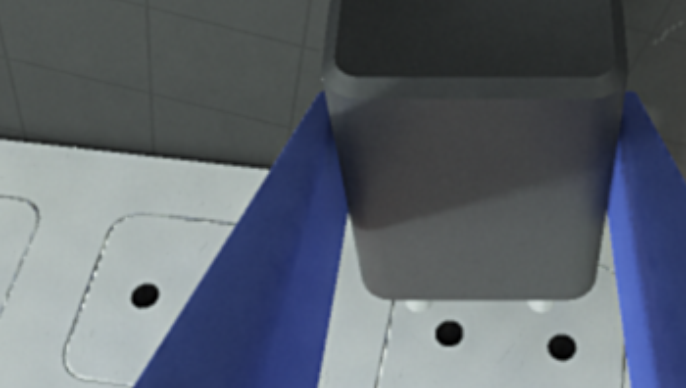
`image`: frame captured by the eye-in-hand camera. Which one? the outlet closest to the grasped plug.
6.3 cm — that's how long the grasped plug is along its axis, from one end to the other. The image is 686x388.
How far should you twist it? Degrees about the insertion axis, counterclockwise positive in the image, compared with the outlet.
-8

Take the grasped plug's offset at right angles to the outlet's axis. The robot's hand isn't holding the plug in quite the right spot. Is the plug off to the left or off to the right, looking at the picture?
It's off to the left.

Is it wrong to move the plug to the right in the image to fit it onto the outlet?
No

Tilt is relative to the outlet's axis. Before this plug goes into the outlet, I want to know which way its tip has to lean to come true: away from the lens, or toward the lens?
Away from the lens

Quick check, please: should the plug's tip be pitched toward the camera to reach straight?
No

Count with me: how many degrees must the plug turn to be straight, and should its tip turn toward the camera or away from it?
3 degrees, away from the camera.
